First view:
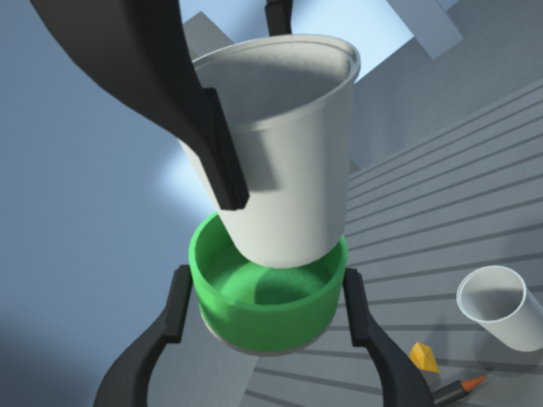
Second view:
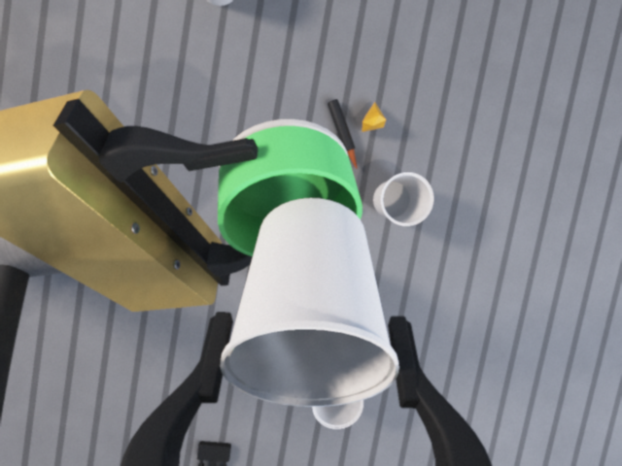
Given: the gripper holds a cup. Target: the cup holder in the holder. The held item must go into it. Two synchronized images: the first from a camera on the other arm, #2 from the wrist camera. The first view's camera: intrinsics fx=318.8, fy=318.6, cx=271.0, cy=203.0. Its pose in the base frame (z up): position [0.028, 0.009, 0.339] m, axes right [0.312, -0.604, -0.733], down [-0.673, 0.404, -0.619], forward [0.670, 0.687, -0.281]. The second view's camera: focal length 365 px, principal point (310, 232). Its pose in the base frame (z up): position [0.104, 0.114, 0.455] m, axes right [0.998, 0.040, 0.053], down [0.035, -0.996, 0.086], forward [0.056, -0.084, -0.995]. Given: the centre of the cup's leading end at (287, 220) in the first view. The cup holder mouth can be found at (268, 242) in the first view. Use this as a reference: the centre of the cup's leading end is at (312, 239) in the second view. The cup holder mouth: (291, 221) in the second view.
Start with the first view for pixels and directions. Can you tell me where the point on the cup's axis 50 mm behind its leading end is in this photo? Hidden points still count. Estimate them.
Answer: (262, 109)
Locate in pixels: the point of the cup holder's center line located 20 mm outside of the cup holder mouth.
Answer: (268, 203)
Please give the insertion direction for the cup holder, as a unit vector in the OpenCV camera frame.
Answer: [0.00, 0.80, 0.61]
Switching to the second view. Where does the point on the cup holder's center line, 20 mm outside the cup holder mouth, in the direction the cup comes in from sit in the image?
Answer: (296, 259)
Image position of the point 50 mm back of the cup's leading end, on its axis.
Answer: (310, 340)
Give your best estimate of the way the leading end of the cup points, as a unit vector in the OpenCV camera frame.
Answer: [0.02, -0.70, 0.71]
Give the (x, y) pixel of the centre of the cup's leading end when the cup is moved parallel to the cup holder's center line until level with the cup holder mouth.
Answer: (310, 227)
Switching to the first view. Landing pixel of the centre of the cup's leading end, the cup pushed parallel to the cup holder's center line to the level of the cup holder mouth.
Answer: (287, 231)
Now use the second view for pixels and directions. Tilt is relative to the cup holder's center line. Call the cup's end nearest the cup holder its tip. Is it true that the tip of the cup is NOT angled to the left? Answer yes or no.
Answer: yes
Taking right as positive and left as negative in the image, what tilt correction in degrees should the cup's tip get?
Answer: -8.1°
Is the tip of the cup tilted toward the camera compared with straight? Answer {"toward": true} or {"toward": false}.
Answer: {"toward": false}
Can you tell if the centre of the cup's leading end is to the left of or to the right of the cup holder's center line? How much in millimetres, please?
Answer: right, 8.0 mm
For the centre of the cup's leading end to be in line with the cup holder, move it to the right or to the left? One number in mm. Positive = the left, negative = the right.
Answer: 8.0
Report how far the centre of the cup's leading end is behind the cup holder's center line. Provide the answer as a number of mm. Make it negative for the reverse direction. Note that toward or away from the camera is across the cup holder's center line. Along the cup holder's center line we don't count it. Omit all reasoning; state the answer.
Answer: 6.5
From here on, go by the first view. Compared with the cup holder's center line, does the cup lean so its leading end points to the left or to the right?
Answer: right
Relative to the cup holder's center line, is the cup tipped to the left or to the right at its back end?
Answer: left
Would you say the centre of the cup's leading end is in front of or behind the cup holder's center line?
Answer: behind
